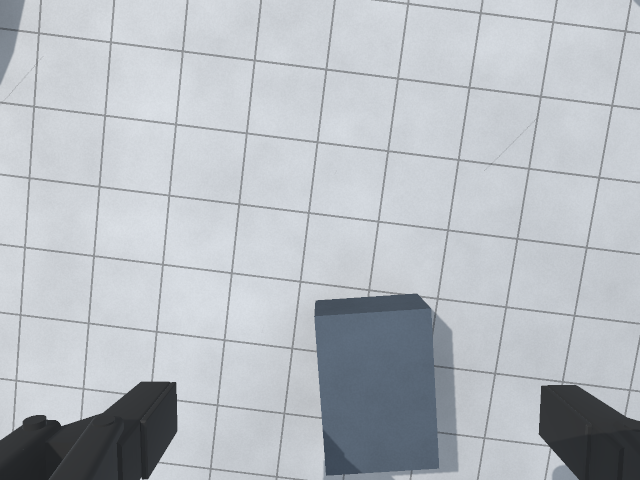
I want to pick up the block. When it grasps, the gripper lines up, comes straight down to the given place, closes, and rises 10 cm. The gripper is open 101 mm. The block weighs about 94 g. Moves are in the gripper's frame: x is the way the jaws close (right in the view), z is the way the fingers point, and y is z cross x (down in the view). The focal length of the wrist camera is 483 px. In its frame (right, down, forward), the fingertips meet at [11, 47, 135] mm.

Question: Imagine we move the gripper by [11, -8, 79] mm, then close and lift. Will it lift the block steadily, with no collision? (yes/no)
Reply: yes

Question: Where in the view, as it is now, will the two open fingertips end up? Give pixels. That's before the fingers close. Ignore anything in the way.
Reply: [254, 310] and [484, 311]

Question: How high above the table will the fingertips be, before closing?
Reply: 19 mm

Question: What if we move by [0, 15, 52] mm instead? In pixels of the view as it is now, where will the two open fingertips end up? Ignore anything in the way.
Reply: [218, 384] and [477, 386]

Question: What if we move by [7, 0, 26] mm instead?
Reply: [221, 372] and [526, 375]

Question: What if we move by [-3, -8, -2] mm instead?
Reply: [165, 383] and [535, 386]
